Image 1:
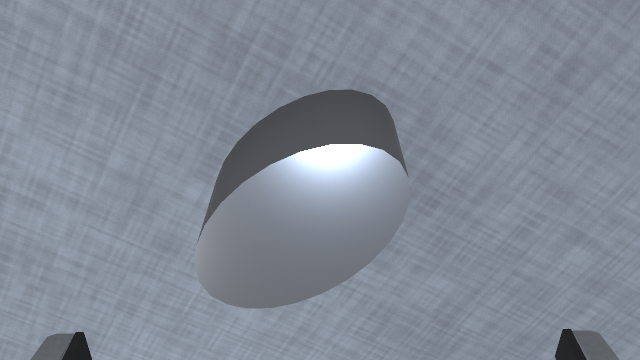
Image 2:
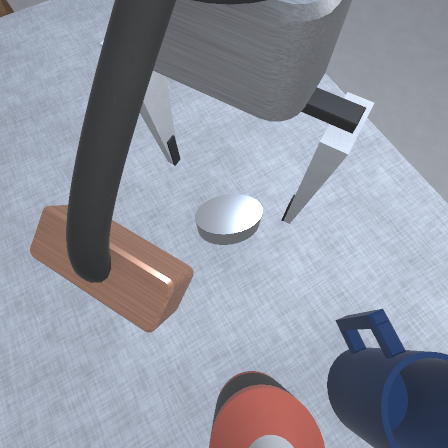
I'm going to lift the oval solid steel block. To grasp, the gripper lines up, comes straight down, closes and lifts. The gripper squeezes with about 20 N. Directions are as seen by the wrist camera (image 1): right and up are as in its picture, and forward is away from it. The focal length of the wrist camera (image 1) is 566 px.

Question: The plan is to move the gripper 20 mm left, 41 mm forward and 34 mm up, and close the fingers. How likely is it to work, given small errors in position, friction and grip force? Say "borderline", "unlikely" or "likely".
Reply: borderline

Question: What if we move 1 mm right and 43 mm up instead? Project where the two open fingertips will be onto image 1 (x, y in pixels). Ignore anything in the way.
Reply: (91, 152) and (560, 148)

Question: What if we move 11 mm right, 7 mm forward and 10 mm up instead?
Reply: (146, 294) and (592, 291)
